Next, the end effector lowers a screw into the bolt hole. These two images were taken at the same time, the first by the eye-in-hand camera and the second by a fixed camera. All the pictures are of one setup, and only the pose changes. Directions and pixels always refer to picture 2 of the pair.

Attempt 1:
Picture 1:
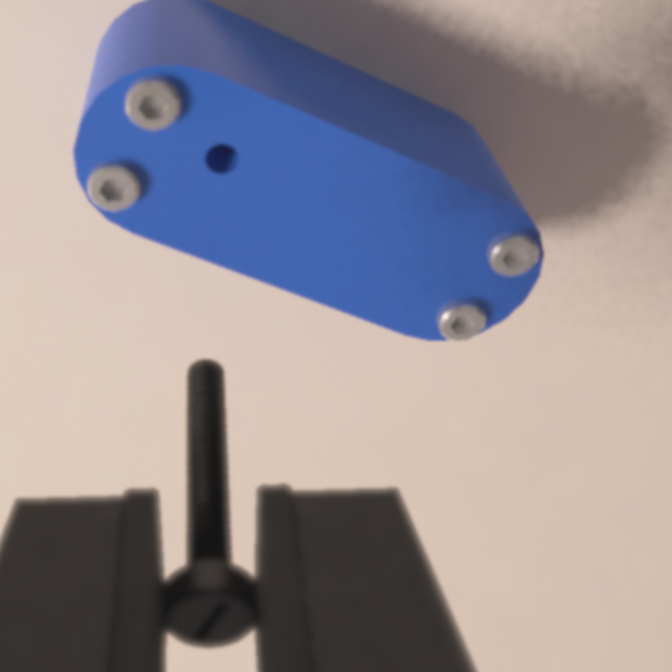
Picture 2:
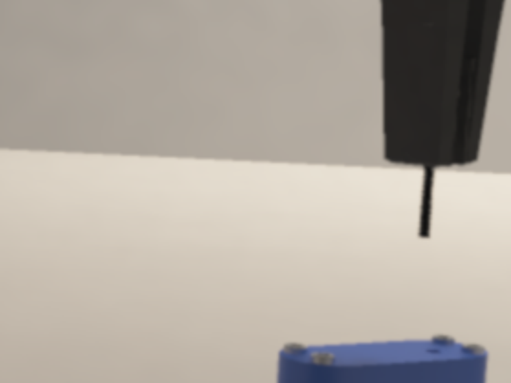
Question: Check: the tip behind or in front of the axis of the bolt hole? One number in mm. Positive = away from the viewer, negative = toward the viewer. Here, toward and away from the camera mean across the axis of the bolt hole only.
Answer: 3.9

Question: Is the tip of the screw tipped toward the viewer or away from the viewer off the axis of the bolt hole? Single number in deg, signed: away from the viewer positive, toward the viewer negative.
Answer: 0.0

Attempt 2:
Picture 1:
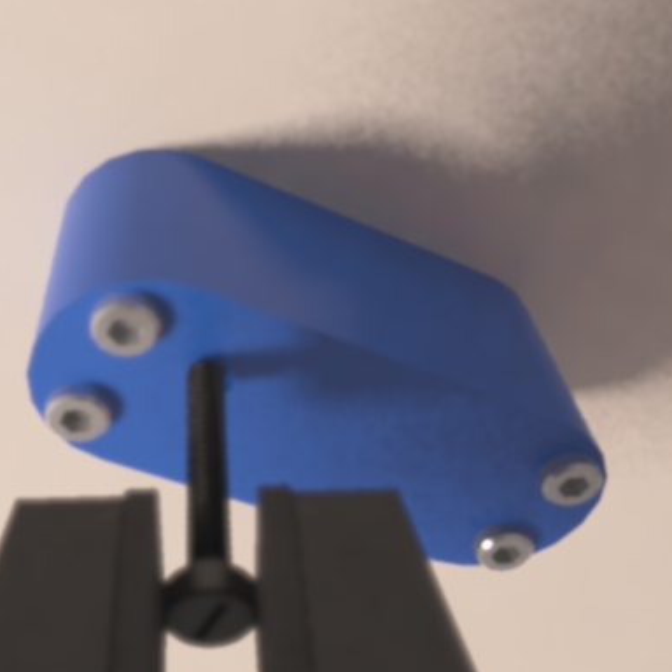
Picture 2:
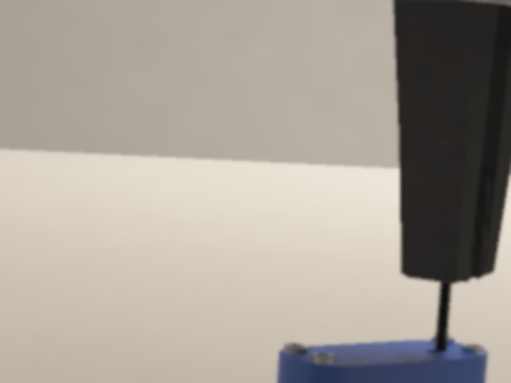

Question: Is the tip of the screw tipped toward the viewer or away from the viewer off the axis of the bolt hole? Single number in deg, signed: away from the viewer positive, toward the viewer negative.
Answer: 0.0
